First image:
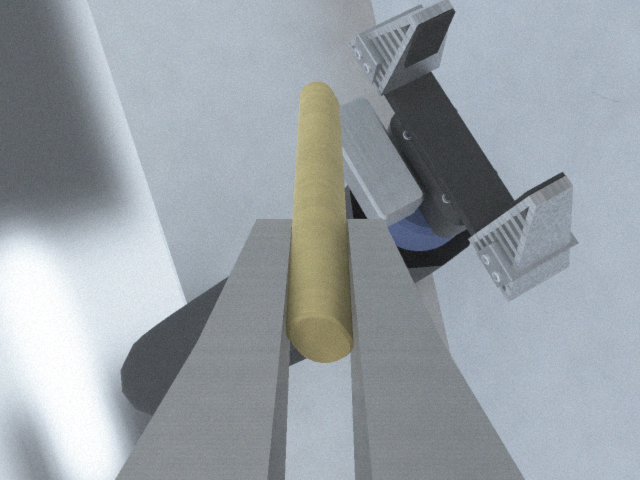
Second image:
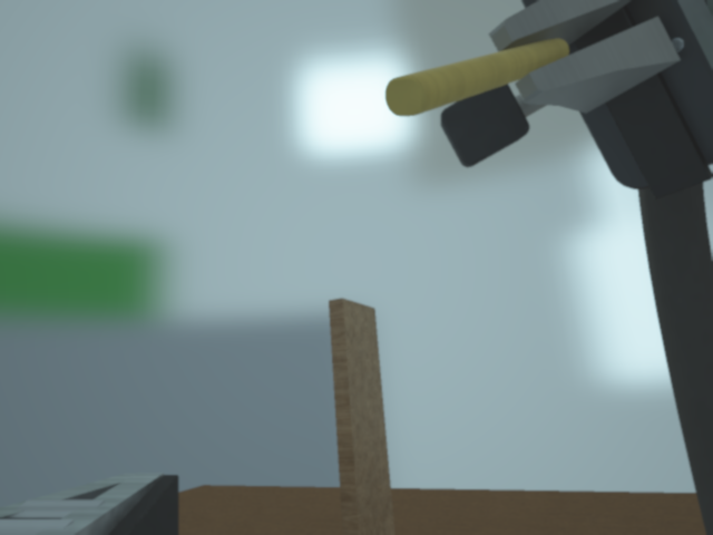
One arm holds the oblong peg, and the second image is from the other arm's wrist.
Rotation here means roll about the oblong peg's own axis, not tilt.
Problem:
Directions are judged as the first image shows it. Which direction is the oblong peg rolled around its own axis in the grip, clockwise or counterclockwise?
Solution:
Counterclockwise
